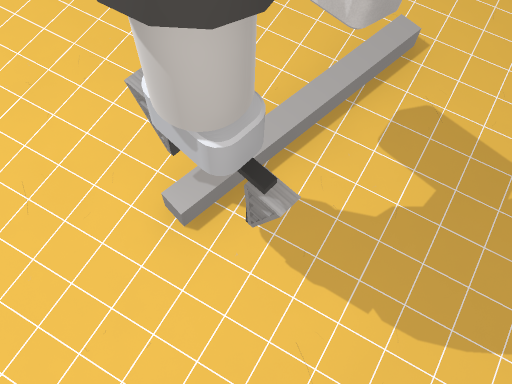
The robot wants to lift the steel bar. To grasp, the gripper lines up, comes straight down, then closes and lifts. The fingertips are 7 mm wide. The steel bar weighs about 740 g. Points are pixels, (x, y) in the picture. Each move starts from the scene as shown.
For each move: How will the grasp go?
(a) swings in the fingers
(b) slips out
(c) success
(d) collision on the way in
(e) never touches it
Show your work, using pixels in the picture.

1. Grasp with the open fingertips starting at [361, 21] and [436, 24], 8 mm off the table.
Way in: clear.
The fingers overlap it by 11 mm from their tips.
They meet a corner or a slope.
That's too steep for friction to hold.
Answer: b

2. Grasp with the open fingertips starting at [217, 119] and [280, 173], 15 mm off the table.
Way in: clear.
The fingers overlap it by 4 mm from their tips.
Width at the pads: 20 mm
Once gripped, the pads press on it head-on.
Weight: about 740 g
Center of mass: [302, 110], 52 mm horizontally from the middle of where it's gripped
That's more twist than the pads can resist.
Answer: a

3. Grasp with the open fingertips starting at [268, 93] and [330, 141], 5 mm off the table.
Way in: clear.
The fingers overlap it by 15 mm from their tips.
Width at the pads: 20 mm
Once gripped, the pads press on it head-on.
Weight: about 740 g
Center of mass: [302, 110], 3 mm horizontally from the middle of where it's gripped
The pads can hold that.
Answer: c

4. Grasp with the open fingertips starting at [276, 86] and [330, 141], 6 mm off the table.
Way in: clear.
The fingers overlap it by 13 mm from their tips.
Width at the pads: 20 mm
Once gripped, the pads press on it about 5° from head-on.
Weight: about 740 g
Center of mass: [302, 110], 1 mm horizontally from the middle of where it's gripped
The pads can hold that.
Answer: c

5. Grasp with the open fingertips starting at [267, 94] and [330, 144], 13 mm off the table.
Way in: clear.
The fingers overlap it by 6 mm from their tips.
Width at the pads: 20 mm
Once gripped, the pads press on it head-on.
Weight: about 740 g
Center of mass: [302, 110], 10 mm horizontally from the middle of where it's gripped
The pads can hold that.
Answer: c

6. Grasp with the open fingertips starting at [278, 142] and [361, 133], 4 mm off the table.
Way in: a finger hits the steel bar at [278, 134].
Answer: d

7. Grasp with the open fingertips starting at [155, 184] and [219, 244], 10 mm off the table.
Way in: clear.
The fingers overlap it by 9 mm from their tips.
Width at the pads: 19 mm
Once gripped, the pads press on it head-on.
Weight: about 740 g
Center of mass: [302, 110], 116 mm horizontally from the middle of where it's gripped
That's more twist than the pads can resist.
Answer: a

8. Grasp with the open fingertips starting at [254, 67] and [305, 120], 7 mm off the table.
Way in: a finger hits the steel bar at [312, 109].
Answer: d
